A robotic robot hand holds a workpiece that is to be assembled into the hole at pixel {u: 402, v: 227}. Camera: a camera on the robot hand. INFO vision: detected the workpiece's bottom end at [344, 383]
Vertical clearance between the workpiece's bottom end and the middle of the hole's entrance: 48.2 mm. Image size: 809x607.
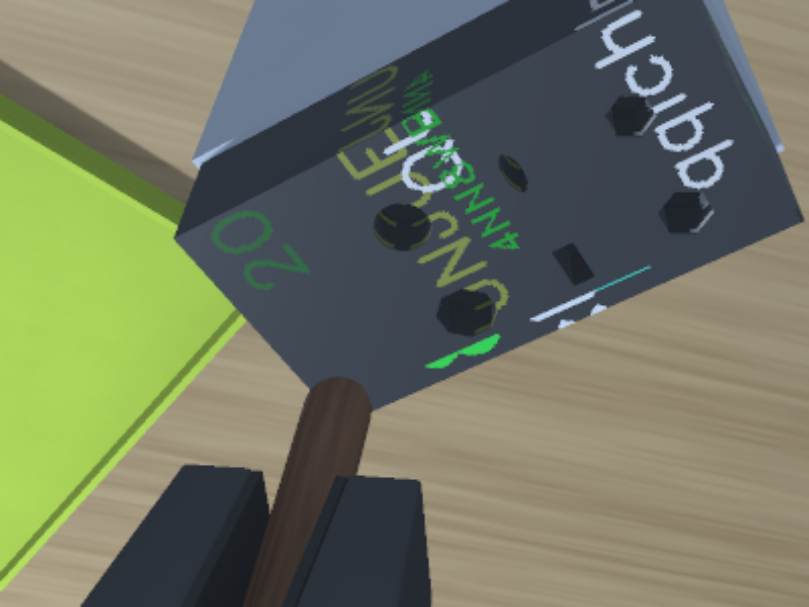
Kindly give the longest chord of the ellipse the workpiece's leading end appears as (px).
31
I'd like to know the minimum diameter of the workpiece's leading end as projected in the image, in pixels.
17
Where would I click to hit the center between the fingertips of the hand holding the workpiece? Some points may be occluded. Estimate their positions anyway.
[309, 534]
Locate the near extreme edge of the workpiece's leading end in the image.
[345, 375]
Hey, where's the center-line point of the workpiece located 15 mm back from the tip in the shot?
[310, 510]
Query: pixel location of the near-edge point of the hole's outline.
[405, 203]
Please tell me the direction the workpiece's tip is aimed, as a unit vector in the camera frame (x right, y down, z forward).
[0.12, -0.73, 0.68]
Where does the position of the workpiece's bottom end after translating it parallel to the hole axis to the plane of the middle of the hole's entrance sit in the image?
[378, 148]
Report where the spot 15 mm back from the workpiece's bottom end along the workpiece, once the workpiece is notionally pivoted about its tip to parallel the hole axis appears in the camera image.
[329, 491]
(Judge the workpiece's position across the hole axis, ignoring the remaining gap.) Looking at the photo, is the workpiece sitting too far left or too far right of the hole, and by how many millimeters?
Too far left, 4.6 mm
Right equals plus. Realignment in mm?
4.6 mm
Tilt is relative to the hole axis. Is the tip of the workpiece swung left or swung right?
It's swung right.
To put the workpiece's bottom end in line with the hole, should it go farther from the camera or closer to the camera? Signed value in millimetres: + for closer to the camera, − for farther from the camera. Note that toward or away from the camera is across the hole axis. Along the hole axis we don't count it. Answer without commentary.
-12.8
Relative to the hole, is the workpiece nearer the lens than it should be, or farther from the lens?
Nearer
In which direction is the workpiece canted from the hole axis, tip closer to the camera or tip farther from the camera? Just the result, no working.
Closer
